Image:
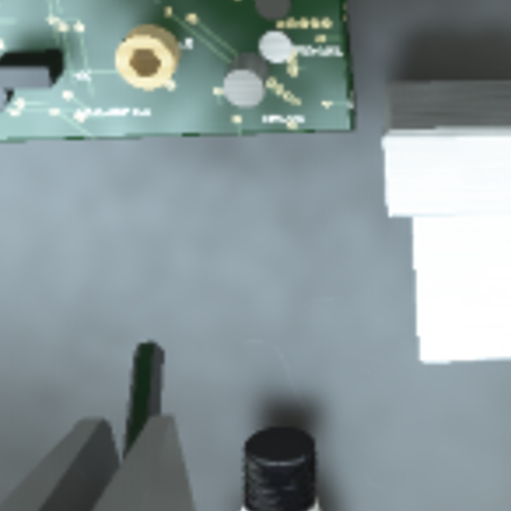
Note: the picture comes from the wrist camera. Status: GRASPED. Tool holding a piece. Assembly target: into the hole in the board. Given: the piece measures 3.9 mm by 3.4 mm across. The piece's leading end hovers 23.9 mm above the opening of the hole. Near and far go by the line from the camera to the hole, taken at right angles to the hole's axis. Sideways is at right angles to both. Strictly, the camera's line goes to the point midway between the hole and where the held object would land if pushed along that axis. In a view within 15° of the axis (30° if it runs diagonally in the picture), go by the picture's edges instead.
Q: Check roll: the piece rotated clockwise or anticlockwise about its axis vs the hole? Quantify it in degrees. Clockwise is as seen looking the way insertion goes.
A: Can't tell exactly from this view: somewhere between 4.0° clockwise and 28.0° anticlockwise. I'd look again from closer, or from another side.

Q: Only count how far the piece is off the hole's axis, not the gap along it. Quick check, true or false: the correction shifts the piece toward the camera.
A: True

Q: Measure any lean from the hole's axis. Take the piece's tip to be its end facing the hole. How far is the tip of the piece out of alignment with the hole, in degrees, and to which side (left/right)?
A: 6.1 degrees, left

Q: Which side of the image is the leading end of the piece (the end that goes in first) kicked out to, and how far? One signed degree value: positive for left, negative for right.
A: 6.1°

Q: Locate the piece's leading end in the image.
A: [149, 352]

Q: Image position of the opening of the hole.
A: [145, 62]

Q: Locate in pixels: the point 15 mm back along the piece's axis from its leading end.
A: [144, 409]

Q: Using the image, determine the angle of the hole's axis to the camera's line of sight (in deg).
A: 20.3°

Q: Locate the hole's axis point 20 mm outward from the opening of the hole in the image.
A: [117, 110]

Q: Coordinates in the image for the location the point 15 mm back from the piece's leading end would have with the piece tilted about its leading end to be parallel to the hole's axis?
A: [128, 411]

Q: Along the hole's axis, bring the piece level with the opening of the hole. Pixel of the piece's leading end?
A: [176, 274]

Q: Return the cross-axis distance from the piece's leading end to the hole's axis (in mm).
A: 32.9 mm
